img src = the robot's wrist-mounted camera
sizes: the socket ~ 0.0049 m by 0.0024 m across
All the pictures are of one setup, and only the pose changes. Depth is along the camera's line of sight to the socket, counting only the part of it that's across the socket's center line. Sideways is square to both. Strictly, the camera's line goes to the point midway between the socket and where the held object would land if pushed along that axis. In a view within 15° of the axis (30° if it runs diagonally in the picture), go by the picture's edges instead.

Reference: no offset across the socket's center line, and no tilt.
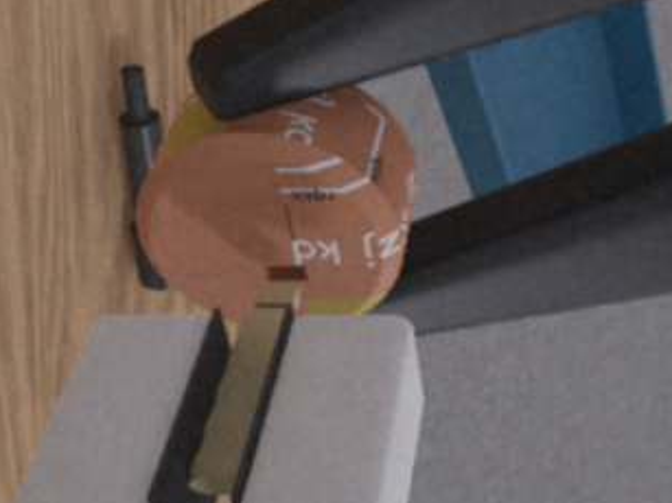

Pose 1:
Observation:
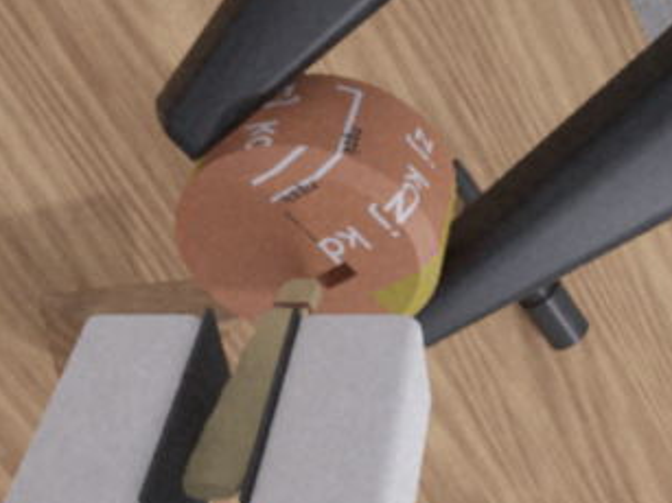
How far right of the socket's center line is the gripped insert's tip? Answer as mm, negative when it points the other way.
-3.1
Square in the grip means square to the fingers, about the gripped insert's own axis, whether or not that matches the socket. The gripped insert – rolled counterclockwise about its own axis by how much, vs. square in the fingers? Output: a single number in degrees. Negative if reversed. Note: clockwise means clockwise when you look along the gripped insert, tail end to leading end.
9.0
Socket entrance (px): (336, 275)
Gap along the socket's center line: 0.9 mm
